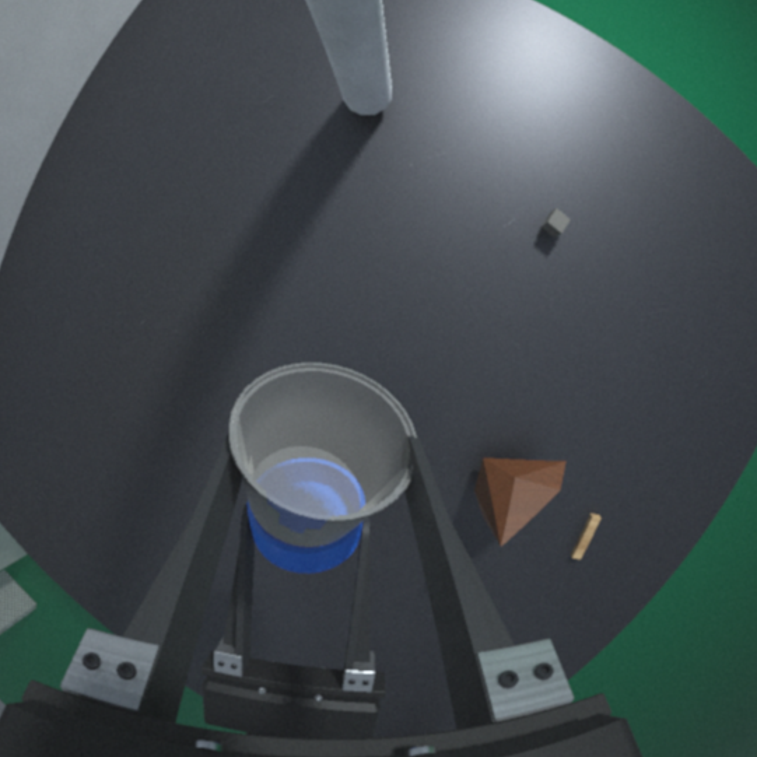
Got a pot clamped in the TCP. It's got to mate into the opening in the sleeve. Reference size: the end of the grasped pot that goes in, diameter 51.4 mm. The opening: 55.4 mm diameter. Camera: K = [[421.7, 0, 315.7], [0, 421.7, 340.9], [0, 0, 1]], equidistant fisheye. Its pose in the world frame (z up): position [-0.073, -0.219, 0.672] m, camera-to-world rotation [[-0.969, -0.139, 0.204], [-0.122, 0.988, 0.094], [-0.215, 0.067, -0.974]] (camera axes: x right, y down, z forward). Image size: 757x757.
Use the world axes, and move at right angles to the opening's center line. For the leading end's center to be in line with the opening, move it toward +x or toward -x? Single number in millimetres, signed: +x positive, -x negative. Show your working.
Move to the right ≈ 0.0 mm, along [-0.96, -0.14, -0.25]
Move away from the viewer ≈ 14.6 mm, along [0.28, -0.47, -0.84]
x: 0.0 × -0.96 + 14.6 × 0.28 = 4.1 mm
Answer: 4.1
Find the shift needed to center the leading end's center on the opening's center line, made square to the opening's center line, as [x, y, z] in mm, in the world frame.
[4.1, -6.8, -12.2]
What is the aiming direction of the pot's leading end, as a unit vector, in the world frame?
[0.20, 0.81, -0.55]
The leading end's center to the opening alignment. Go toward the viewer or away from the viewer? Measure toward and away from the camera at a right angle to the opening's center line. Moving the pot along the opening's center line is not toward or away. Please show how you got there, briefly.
Leading end at [305, 493], opening at [306, 501]
Gap along the axis ≈ 28.2 mm
Pushed straight in, it lands at [306, 525]
Its miss has a component of 23.8 px toward the viewer
Scale that way ≈ 1.63 px/mm
Offset = 23.8 / 1.63 = 14.6 mm
Answer: away
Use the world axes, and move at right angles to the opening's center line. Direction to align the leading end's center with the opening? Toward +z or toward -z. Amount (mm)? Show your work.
Move to the right ≈ 0.0 mm, along [-0.96, -0.14, -0.25]
Move away from the viewer ≈ 14.6 mm, along [0.28, -0.47, -0.84]
z: 0.0 × -0.25 + 14.6 × -0.84 = -12.3 mm
Answer: -z, 12.3 mm
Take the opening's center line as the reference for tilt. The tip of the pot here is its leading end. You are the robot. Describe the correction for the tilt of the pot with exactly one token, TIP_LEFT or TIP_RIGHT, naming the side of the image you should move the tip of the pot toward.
TIP_RIGHT
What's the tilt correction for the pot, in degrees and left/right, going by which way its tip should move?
9° right
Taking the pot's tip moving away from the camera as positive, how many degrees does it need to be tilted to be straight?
-8°
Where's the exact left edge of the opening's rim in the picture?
[252, 502]
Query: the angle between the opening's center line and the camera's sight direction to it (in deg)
34°
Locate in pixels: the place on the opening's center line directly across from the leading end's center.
[305, 468]
